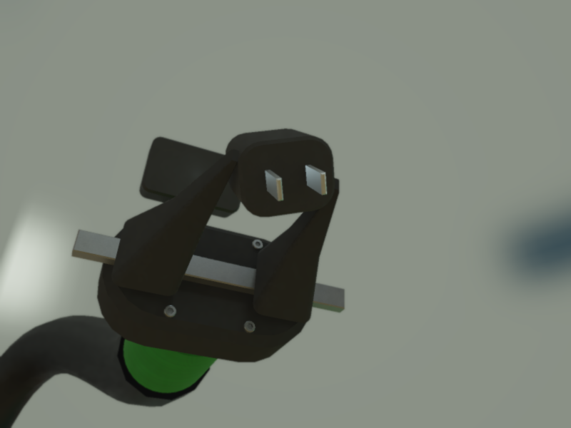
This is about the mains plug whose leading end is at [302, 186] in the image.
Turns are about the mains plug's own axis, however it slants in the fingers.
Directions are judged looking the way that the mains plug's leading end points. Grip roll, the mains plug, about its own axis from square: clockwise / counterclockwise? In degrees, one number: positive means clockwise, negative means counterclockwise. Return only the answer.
22.4
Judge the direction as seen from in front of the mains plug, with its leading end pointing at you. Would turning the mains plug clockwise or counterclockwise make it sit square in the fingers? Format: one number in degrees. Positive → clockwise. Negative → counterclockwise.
22.4
